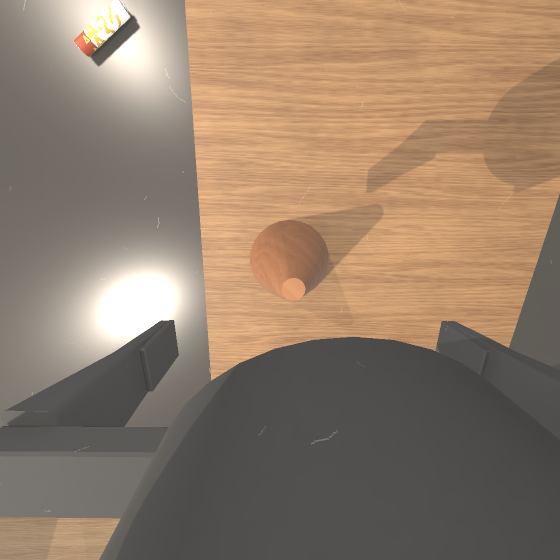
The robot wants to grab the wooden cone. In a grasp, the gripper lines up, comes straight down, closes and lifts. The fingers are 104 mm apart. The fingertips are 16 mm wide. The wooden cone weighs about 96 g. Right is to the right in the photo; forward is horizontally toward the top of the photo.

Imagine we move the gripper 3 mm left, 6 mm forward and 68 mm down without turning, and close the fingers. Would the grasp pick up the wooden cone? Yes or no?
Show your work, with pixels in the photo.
Open fingertips: (214, 278) and (370, 278)
Their height above the table: 71 mm
Way in: clear.
The fingers overlap it by 16 mm from their tips.
Width at the pads: 25 mm
Once gripped, the pads press on it about 20° from head-on.
Weight: about 96 g
Center of mass: (290, 266), 3 mm horizontally from the middle of where it's gripped
The pads can hold that.
Answer: Yes
